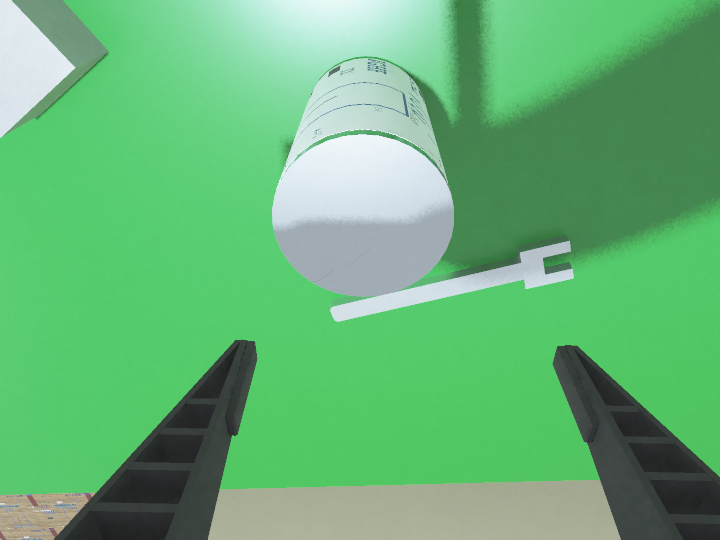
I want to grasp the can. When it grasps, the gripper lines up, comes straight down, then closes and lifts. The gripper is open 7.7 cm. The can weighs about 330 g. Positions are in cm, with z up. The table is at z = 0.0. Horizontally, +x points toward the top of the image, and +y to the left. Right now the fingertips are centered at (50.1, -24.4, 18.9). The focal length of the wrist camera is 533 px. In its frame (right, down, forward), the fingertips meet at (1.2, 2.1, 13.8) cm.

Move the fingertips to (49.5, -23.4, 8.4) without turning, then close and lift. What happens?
It's held firmly, and lifts cleanly.

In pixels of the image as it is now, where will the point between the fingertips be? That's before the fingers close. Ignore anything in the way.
(366, 197)

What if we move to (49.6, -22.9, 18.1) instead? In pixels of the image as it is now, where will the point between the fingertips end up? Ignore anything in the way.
(345, 345)

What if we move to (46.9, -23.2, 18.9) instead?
(356, 432)

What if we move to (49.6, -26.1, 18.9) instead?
(468, 365)

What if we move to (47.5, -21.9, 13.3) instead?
(324, 303)

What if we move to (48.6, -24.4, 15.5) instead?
(397, 316)

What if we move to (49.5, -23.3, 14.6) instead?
(364, 278)

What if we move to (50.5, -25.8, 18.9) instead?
(457, 341)

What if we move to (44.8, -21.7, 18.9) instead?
(309, 478)
